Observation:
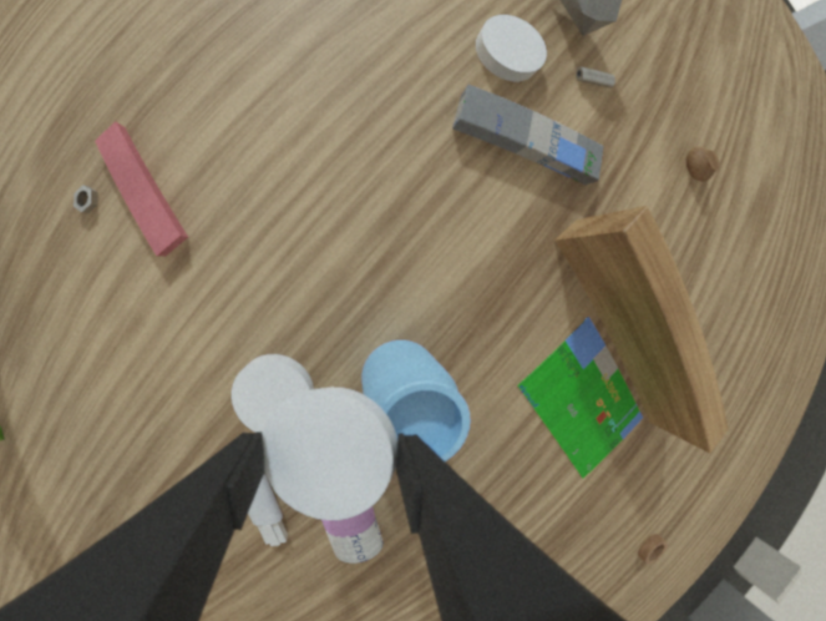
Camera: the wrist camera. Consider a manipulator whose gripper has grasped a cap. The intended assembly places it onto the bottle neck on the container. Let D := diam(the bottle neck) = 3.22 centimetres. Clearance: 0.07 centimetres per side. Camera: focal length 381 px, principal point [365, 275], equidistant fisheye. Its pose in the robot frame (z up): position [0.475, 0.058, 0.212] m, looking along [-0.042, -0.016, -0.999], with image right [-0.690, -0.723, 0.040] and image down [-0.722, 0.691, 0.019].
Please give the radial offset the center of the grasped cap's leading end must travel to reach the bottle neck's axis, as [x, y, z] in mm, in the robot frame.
[-18.1, -21.2, 0.0]

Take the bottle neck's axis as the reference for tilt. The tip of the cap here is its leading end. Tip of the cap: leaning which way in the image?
Right

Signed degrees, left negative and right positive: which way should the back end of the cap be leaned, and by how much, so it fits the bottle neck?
+12°

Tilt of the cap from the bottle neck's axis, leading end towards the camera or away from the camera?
Away

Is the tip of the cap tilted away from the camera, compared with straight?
Yes

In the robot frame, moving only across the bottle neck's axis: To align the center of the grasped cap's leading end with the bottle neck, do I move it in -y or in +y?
-y

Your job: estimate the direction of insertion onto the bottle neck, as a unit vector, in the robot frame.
[0.00, 0.00, -1.00]
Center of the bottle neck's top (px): [423, 427]
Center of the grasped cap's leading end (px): [335, 448]
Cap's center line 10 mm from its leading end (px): [325, 455]
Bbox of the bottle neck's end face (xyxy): [375, 383, 468, 468]
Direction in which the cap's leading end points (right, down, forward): [0.21, 0.24, 0.95]
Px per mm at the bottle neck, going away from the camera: 2.7
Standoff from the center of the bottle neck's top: 10.1 mm
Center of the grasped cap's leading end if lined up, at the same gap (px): [429, 441]
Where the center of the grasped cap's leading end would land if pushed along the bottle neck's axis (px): [336, 434]
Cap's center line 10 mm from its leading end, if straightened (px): [334, 464]
